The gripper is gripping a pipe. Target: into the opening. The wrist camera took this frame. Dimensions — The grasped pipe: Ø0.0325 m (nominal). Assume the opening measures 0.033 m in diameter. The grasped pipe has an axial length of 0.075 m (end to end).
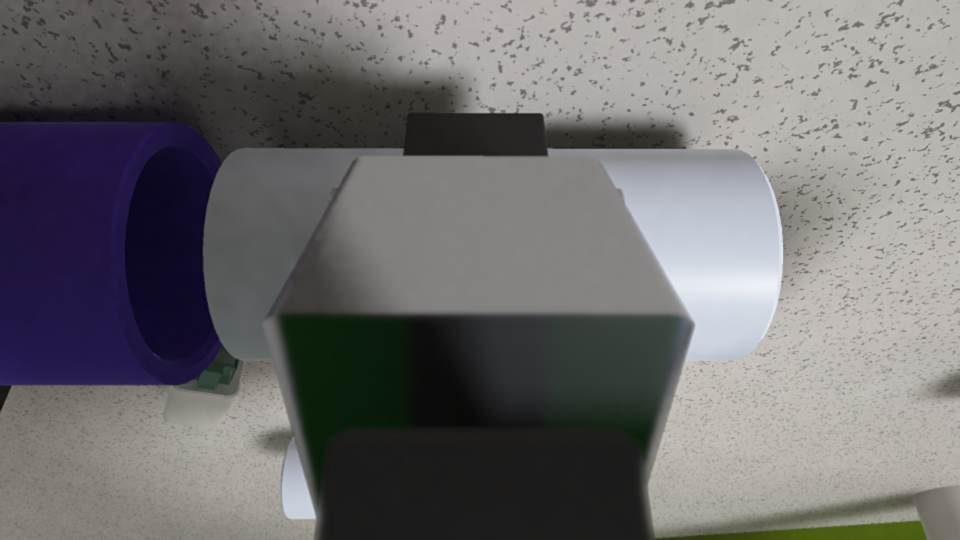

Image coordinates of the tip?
(250, 254)

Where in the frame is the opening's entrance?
(190, 254)

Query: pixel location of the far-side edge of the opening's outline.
(233, 254)

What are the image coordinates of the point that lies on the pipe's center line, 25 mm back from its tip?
(411, 254)

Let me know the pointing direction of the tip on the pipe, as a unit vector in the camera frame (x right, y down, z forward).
[-1.00, 0.00, 0.00]

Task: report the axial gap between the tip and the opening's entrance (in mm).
9

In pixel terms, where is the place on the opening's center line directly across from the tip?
(250, 254)

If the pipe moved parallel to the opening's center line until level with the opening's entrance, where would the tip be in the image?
(191, 254)
